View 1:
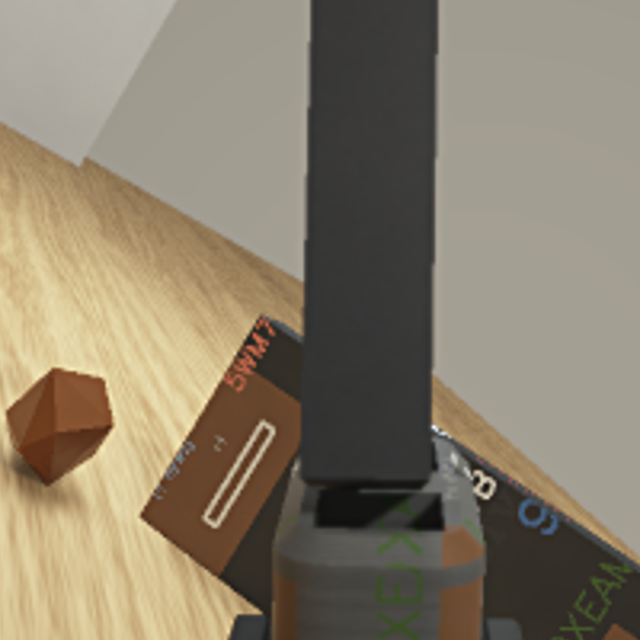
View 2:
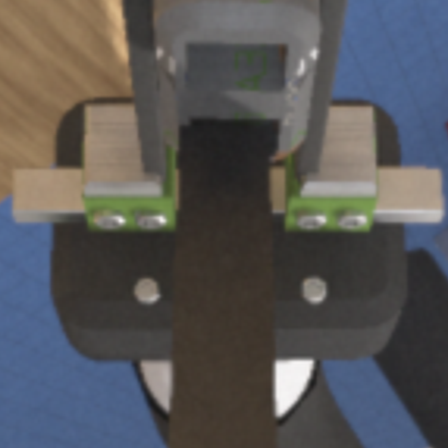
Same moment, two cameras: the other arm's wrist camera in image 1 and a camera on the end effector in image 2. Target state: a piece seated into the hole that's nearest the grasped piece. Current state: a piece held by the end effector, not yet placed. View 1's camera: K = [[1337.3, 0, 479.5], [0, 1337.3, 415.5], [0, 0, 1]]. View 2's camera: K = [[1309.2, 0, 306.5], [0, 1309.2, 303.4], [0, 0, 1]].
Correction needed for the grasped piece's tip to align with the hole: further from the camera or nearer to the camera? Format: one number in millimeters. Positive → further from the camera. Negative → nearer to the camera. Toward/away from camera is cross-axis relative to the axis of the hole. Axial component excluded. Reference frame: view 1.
0.2
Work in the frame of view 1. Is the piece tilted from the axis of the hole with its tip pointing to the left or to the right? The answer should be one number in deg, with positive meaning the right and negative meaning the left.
0.5
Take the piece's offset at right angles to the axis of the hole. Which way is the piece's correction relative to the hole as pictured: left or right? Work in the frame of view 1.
Right
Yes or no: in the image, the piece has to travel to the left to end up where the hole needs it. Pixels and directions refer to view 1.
No
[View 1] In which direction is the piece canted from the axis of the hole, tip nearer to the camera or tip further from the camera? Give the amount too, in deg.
18.7° nearer
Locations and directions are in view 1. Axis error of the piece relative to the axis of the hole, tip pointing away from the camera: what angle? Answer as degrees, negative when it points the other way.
-18.7
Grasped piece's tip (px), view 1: [366, 487]
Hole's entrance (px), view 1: [379, 509]
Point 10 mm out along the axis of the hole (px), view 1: [382, 415]
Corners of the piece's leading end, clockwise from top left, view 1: [305, 484], [424, 486], [421, 490], [311, 488]
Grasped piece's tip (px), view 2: [224, 153]
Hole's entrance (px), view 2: [234, 138]
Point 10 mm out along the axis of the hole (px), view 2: [235, 200]
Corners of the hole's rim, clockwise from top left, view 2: [188, 118], [281, 118], [277, 157], [190, 156]
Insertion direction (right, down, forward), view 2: [-0.03, -0.95, 0.31]
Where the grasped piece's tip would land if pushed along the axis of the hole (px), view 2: [224, 138]
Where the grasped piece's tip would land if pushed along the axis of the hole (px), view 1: [365, 509]
